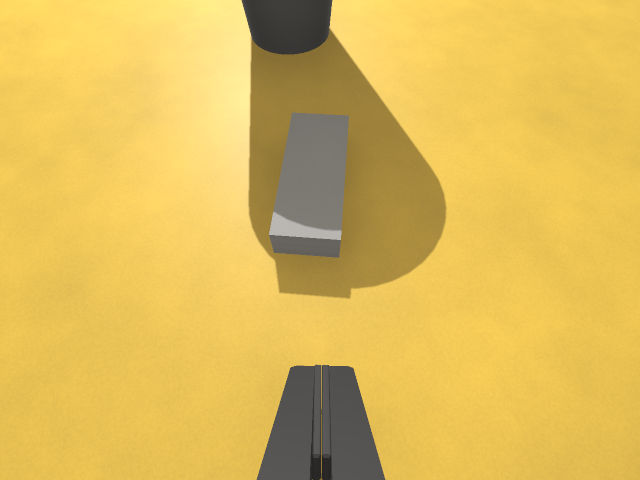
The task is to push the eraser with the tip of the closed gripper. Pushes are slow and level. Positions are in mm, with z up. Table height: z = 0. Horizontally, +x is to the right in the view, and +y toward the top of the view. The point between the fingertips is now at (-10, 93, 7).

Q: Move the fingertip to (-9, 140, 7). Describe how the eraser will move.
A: It slides along with almost no turn.
